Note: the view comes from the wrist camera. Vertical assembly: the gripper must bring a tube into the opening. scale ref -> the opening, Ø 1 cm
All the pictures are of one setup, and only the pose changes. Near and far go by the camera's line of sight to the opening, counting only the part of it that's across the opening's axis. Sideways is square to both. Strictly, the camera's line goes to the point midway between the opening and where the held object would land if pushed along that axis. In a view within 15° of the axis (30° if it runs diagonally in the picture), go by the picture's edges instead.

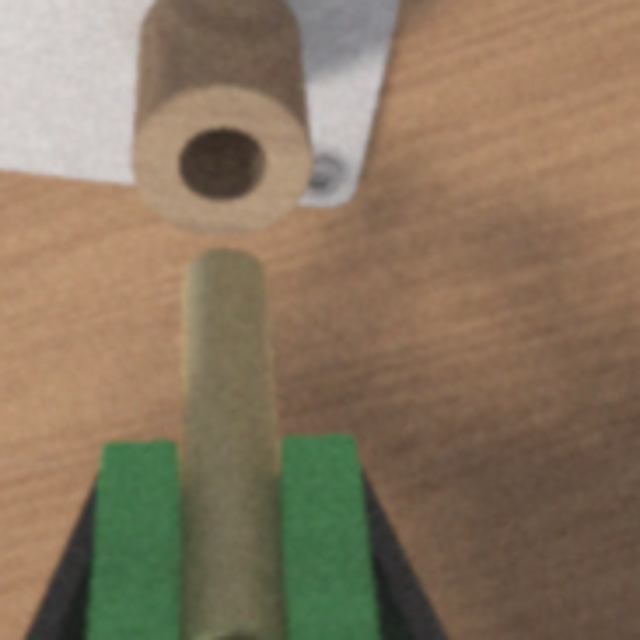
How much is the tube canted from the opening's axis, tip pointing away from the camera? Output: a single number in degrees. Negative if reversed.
0.0

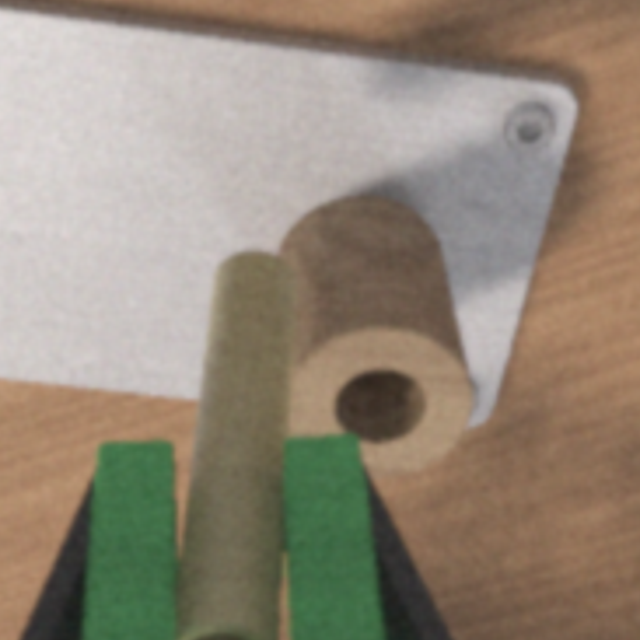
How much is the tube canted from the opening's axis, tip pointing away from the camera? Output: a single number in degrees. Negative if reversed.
-2.5

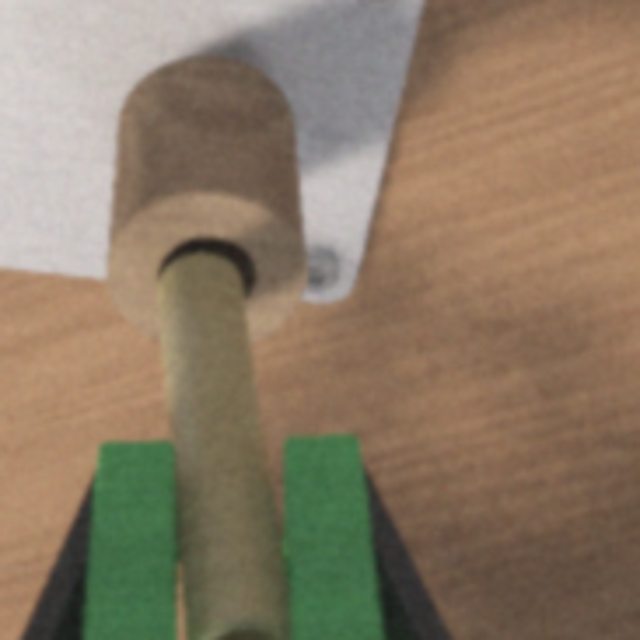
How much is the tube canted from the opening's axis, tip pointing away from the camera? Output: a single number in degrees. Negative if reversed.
1.6

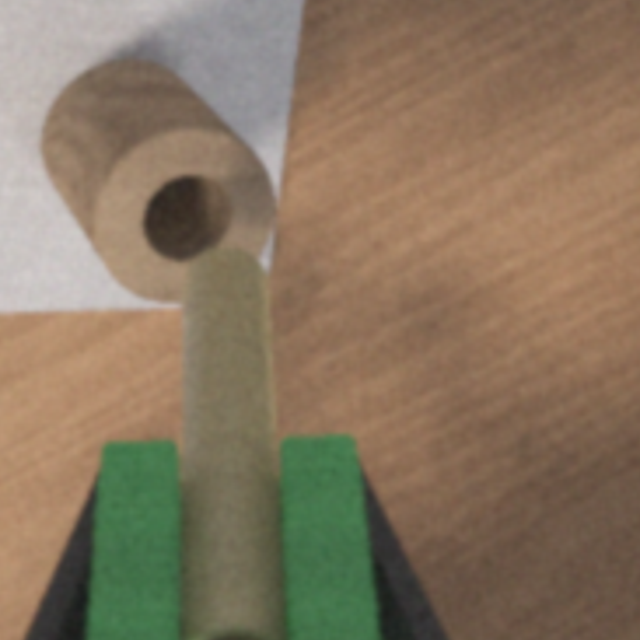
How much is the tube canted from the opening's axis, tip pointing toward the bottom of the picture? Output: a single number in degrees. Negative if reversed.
-13.1

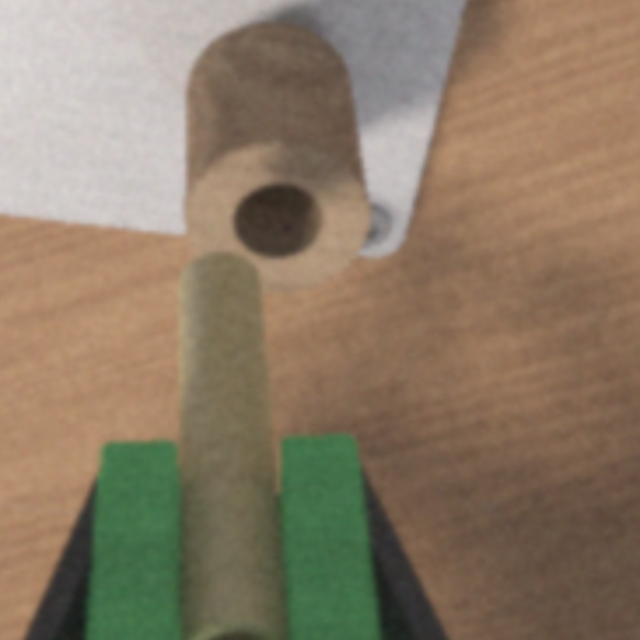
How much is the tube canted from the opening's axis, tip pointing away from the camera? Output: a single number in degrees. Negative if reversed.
0.9

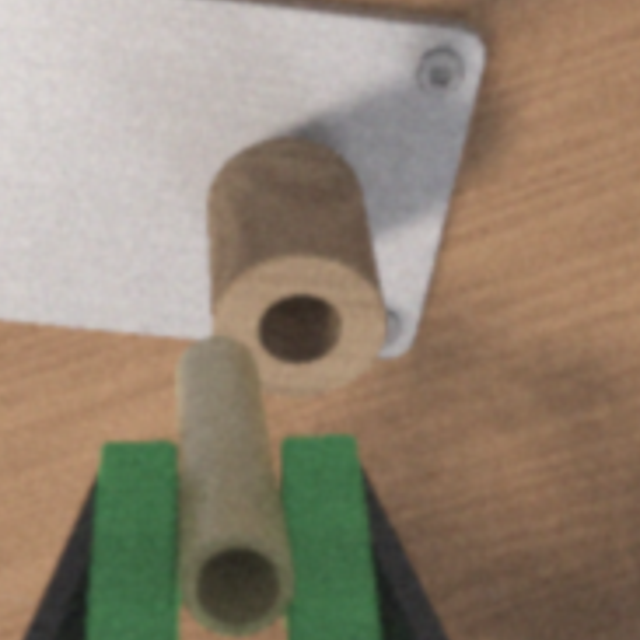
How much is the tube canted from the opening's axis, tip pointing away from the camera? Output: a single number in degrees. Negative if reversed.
18.3

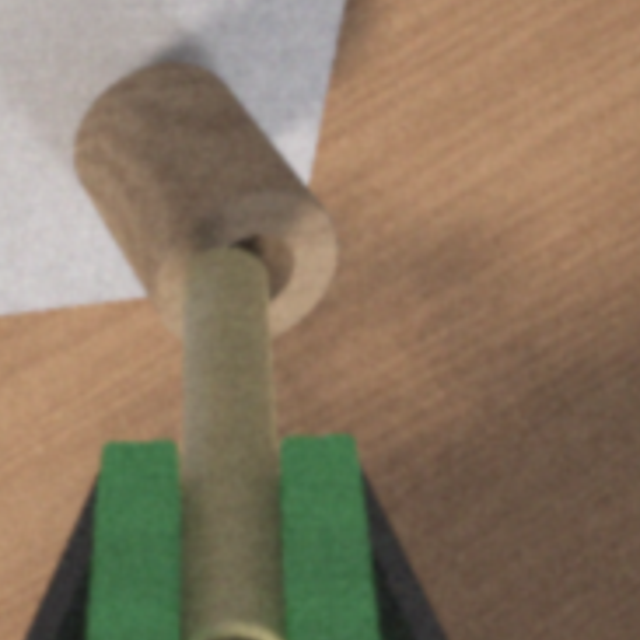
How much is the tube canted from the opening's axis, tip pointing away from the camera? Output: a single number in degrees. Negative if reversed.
11.0

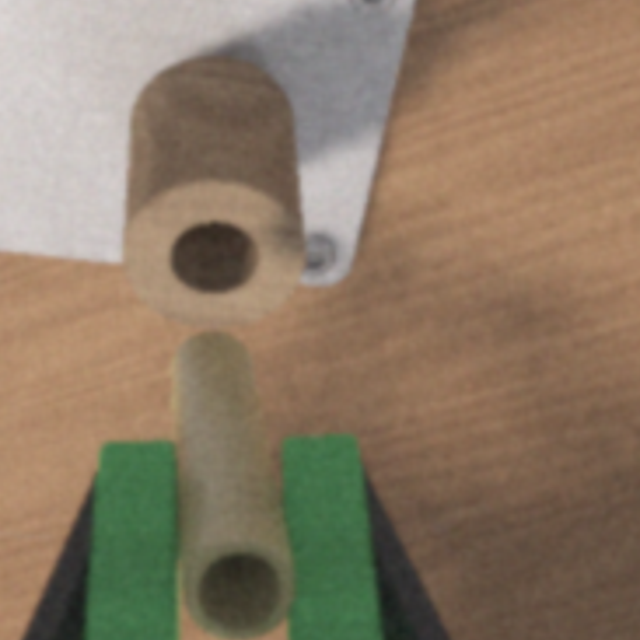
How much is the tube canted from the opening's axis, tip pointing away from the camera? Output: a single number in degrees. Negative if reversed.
20.1
